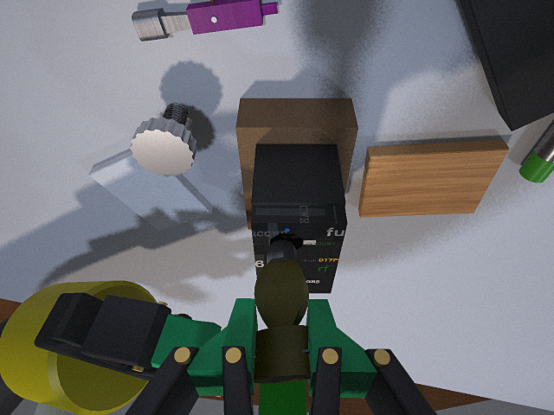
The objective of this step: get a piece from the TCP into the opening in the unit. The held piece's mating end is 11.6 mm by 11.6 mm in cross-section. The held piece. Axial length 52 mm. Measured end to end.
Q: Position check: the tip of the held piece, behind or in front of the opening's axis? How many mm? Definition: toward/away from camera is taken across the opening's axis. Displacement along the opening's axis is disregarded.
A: behind, 1.6 mm
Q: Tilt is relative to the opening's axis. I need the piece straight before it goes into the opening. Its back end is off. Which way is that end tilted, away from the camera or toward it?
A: Toward the camera.
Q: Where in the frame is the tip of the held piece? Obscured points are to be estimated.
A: (281, 247)
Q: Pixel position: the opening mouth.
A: (286, 243)
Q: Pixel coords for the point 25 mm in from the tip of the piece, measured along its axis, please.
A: (281, 301)
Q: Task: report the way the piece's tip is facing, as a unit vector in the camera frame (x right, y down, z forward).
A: [0.01, -0.73, 0.68]
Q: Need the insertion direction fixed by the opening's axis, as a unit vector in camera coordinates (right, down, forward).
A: [0.01, -0.76, 0.65]
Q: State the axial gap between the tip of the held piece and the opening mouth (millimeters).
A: 0.9 mm
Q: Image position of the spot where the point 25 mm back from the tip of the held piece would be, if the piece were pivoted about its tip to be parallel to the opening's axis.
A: (281, 302)
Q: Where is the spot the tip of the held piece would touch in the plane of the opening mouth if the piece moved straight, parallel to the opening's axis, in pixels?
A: (281, 245)
